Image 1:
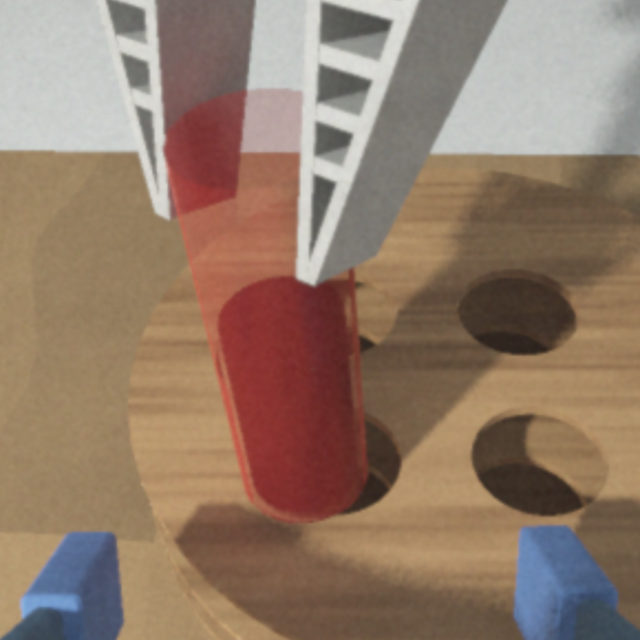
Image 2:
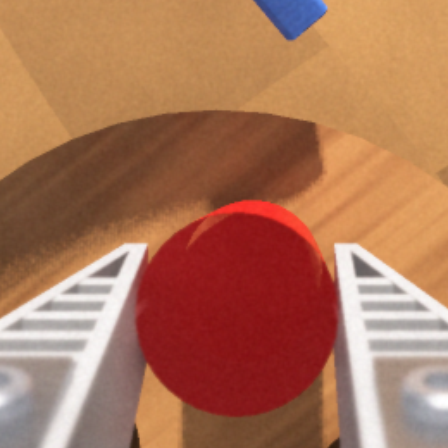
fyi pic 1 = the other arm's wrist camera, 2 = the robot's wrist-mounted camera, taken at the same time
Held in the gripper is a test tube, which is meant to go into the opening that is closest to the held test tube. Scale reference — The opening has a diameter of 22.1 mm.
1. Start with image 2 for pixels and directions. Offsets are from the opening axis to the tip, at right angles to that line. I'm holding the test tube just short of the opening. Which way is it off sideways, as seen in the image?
Right.
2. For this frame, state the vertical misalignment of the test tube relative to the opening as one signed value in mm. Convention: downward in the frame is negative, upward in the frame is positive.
+6.2 mm
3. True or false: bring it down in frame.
True
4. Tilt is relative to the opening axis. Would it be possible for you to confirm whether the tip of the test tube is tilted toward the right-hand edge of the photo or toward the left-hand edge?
It is tilted toward the left-hand edge.
